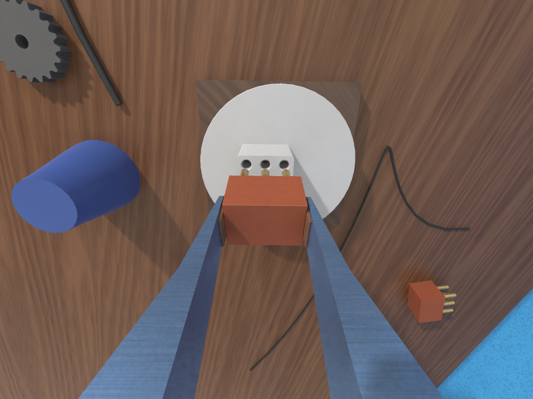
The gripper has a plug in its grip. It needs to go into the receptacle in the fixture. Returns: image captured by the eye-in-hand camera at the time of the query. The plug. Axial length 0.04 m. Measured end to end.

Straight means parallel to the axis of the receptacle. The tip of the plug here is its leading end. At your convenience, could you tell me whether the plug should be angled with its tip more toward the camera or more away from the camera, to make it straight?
Away
